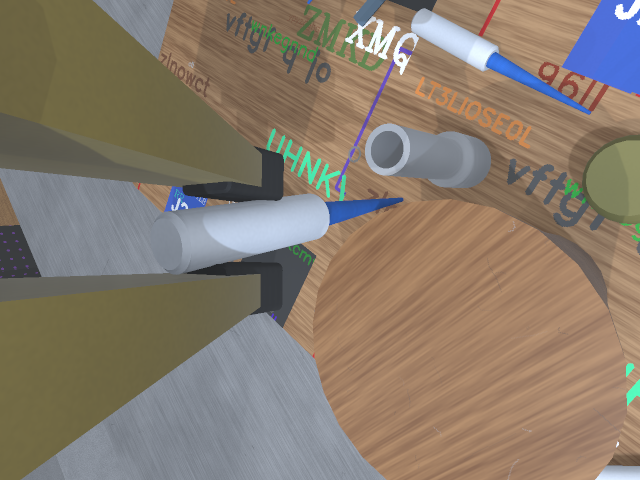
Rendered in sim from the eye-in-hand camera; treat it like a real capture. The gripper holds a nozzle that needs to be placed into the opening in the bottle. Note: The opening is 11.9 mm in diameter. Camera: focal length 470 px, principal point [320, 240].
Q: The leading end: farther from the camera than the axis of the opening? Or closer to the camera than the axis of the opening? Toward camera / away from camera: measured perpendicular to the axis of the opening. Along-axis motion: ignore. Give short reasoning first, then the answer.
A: Leading end at [401, 199], opening at [386, 149]
Gap along the axis ≈ 4.3 mm
Pushed straight in, it lands at [408, 199]
Its miss has a component of 26.3 px closer to the camera
Scale that way ≈ 2.82 px/mm
Offset = 26.3 / 2.82 = 9.3 mm
=> closer

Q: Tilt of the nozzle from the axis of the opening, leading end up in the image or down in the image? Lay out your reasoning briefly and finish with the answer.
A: Leading end at [401, 199]
50 mm back along its center line: [297, 219]
If it were straight, that would be at [296, 200]
The difference has a component of 18.6 px down in the image
At about 4.49 px/mm, that's 18.6 / 4.49 = 4.1 mm
Its rear end leans asin(4.1 / 50) = 5° that way, so its leading end points up in the image
=> up

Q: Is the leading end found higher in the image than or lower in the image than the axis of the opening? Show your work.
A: Leading end at [401, 199], opening at [386, 149]
Gap along the axis ≈ 4.3 mm
Pushed straight in, it lands at [408, 199]
Its miss has a component of 47.9 px down in the image
Scale that way ≈ 3.19 px/mm
Offset = 47.9 / 3.19 = 15.0 mm
=> lower
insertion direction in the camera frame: [0.60, -0.07, 0.79]
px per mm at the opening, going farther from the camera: 2.7
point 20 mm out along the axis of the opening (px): [352, 144]
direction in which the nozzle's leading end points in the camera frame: [0.60, -0.16, 0.78]
